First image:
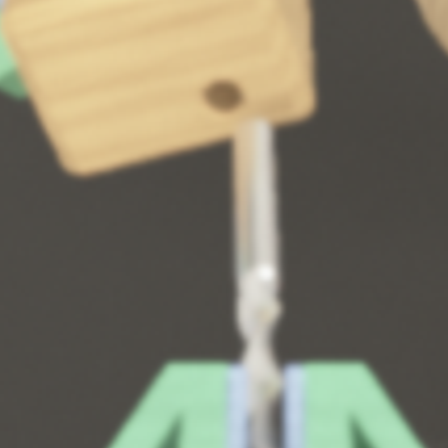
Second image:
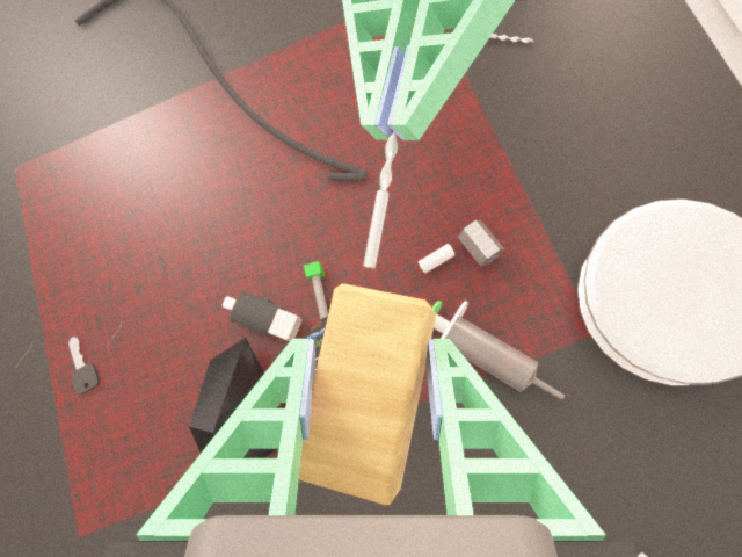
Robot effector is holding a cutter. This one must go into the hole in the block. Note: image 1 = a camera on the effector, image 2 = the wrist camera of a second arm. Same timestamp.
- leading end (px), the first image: (253, 132)
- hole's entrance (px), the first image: (223, 99)
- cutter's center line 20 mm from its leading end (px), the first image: (258, 268)
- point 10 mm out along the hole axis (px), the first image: (222, 163)
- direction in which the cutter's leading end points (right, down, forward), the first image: [-0.04, -0.56, 0.83]
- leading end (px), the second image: (368, 268)
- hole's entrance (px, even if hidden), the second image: (374, 294)
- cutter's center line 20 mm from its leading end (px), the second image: (381, 200)
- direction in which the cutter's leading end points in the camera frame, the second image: [-0.18, 0.98, -0.09]
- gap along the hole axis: 7.1 mm
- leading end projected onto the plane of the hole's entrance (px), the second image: (363, 292)
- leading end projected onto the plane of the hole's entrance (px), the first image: (252, 87)
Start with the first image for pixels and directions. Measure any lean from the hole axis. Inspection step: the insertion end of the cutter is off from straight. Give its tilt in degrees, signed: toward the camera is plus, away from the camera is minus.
-2.1°
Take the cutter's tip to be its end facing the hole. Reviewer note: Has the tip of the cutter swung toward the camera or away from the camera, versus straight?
The tip has swung 2.1° away from the camera.
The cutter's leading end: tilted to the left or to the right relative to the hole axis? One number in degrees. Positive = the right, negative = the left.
-0.8
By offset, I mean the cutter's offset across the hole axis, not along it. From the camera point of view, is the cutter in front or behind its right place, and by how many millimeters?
In front, 1.4 mm
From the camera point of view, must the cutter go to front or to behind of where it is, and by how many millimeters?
To behind, 1.4 mm
